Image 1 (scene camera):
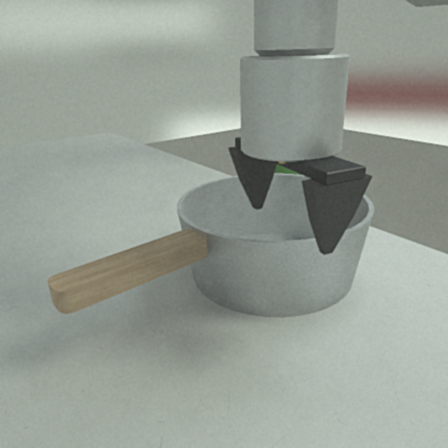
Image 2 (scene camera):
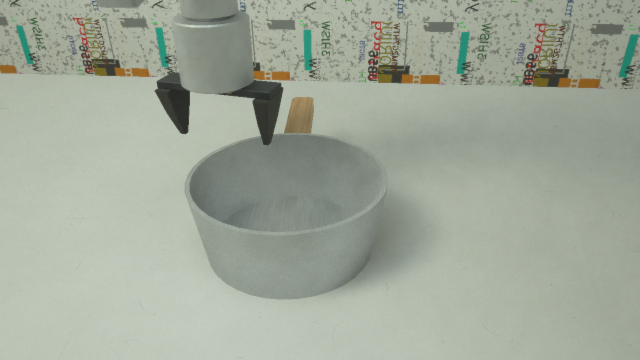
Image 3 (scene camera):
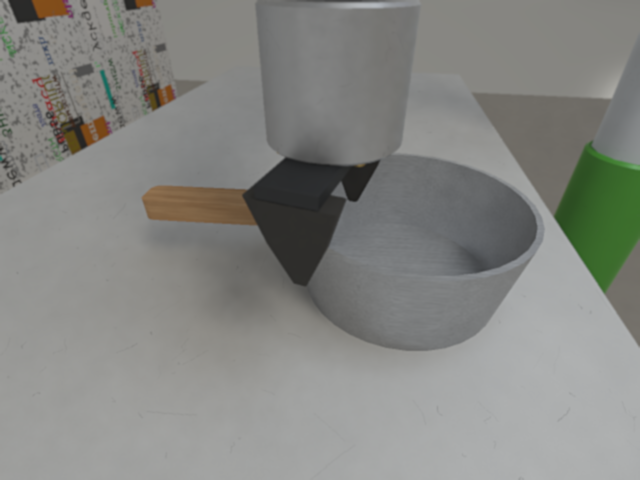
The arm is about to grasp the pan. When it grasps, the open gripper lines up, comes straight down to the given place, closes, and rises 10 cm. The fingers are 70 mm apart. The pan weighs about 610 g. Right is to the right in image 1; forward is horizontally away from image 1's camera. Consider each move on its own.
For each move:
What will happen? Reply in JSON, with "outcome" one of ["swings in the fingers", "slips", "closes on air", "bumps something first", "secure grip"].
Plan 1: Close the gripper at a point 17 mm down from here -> {"outcome": "swings in the fingers"}
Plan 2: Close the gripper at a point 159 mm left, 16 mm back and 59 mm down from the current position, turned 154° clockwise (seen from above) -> {"outcome": "bumps something first"}
